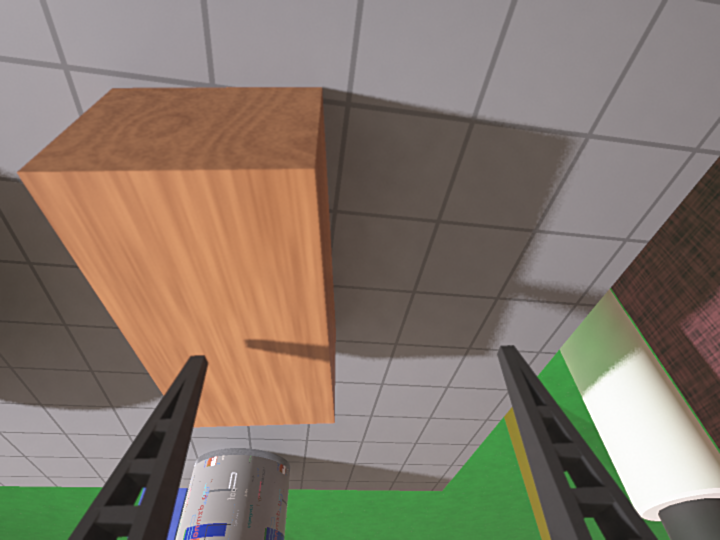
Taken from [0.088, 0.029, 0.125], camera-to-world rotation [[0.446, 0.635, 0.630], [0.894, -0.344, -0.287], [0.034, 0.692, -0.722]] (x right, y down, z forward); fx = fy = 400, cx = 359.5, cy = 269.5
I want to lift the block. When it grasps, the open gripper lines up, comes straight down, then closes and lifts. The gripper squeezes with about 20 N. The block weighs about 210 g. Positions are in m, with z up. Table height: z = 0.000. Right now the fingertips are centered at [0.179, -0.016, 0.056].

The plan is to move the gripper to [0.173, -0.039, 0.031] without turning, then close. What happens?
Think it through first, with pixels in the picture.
Open fingertips: [161, 307] and [409, 300]
Their height above the table: 0.031 m
Way in: a finger hits the block at [137, 352].
Answer: A finger hits the block on the way in.

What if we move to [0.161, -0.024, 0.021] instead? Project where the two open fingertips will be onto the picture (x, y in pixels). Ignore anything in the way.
[175, 250] and [432, 243]

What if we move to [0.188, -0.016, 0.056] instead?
[226, 373] and [505, 364]

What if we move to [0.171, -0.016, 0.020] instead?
[216, 258] and [464, 252]

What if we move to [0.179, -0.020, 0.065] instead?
[188, 389] and [494, 379]

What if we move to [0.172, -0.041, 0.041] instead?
[144, 332] and [406, 324]

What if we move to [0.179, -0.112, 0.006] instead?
[68, 323] and [260, 317]

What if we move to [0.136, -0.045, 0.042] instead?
[29, 267] and [346, 258]

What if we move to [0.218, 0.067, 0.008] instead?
[477, 242] and [699, 236]
